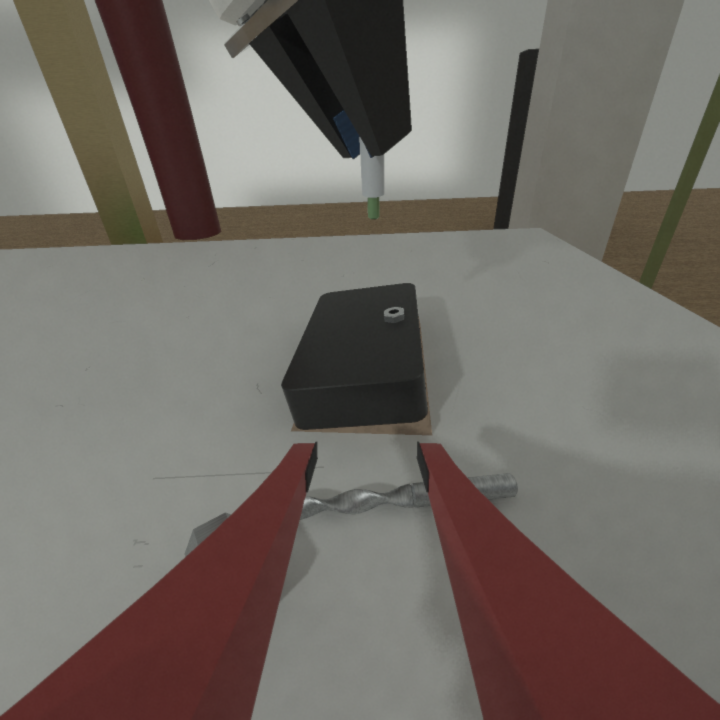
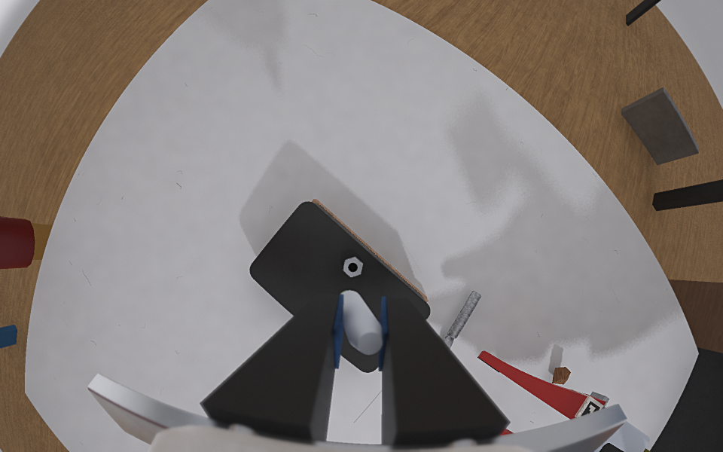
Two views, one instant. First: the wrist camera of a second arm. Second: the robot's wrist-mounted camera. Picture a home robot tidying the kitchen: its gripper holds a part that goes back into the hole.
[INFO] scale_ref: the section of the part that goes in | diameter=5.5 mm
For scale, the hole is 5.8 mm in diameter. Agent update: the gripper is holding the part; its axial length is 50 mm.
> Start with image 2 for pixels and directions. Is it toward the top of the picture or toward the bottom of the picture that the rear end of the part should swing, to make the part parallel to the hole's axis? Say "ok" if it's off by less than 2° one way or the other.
ok
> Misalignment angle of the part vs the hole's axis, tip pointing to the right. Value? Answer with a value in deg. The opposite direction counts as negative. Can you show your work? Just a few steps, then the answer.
Tip at [345, 295]
50 mm back along its center line: [370, 343]
If it were straight, that would be at [330, 343]
The difference has a component of 39.2 px to the right
At about 3.8 px/mm, that's 39.2 / 3.8 = 10.3 mm
Its rear end leans asin(10.3 / 50) = 12° that way, so its tip points to the left
=> -12
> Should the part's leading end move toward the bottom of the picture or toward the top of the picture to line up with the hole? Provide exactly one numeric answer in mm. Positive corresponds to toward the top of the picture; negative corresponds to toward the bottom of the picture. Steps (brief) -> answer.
Tip at [345, 295], hole at [352, 267]
Gap along the axis ≈ 50.5 mm
Pushed straight in, it lands at [352, 274]
Its miss has a component of 7.1 px toward the bottom of the picture
Scale that way ≈ 1.63 px/mm
Offset = 7.1 / 1.63 = 4.4 mm
=> 4.4
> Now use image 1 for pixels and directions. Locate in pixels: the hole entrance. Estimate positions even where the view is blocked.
[393, 311]
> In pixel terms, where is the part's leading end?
[373, 218]
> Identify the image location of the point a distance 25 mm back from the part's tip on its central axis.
[372, 159]
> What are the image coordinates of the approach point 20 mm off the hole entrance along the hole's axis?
[389, 276]
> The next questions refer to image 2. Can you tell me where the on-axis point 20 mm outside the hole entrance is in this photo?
[350, 273]
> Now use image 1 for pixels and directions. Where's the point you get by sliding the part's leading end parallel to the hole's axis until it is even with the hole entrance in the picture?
[387, 314]
